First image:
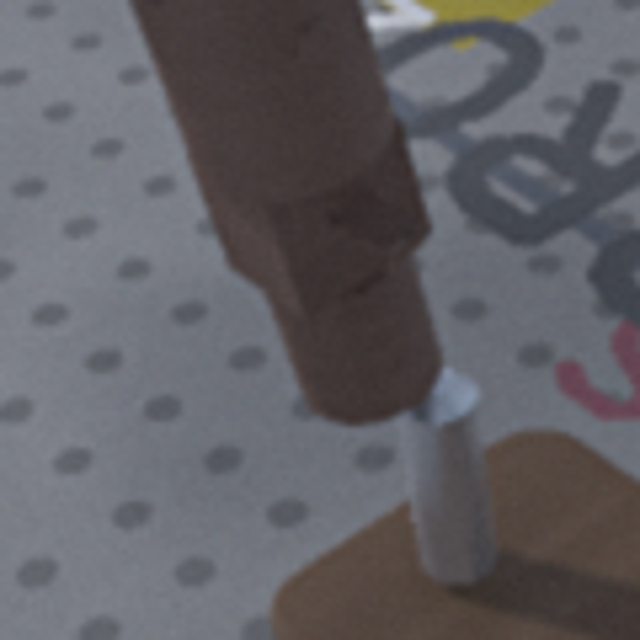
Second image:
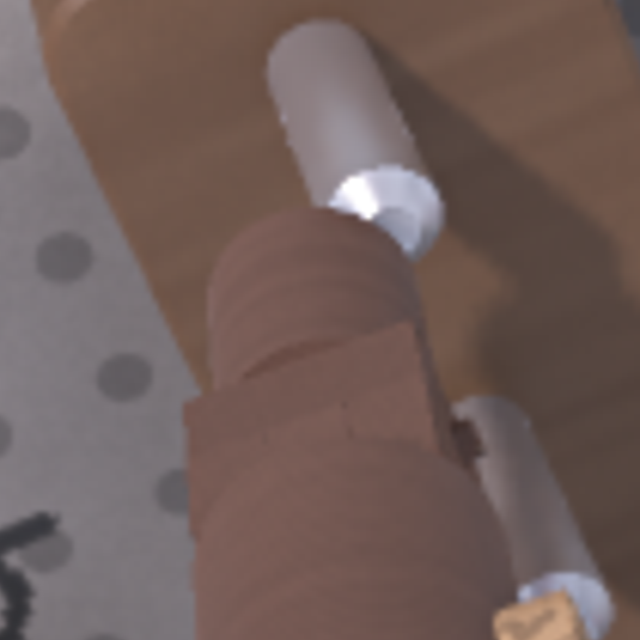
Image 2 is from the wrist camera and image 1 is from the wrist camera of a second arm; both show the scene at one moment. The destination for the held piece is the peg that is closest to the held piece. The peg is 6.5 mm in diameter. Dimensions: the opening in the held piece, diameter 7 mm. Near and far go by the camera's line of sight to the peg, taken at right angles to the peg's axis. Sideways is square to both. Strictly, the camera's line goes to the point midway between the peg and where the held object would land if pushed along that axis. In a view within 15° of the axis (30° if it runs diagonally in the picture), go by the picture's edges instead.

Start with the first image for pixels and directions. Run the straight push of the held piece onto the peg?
Not yet. Tilt the held piece's tail end 6.2° to the right, pivoting on its leading end. Shift the held piece 4.5 mm to the right and 2.2 mm away from the viewer. Then push it straight on.
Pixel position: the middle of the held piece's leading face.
(373, 375)
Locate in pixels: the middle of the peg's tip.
(433, 380)
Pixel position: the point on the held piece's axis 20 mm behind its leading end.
(305, 171)
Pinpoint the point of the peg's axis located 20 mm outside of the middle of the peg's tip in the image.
(402, 173)
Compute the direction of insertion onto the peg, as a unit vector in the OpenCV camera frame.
[0.02, 0.71, 0.70]
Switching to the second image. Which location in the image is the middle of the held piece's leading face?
(312, 296)
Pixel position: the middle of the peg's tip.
(389, 234)
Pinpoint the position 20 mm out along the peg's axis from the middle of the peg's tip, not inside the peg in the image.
(479, 447)
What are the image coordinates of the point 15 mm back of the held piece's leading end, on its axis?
(335, 462)
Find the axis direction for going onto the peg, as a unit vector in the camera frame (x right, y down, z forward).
[-0.11, -0.38, 0.92]
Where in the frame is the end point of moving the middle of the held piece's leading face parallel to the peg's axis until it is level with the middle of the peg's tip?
(300, 263)
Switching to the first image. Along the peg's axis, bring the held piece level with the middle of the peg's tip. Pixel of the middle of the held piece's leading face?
(379, 408)
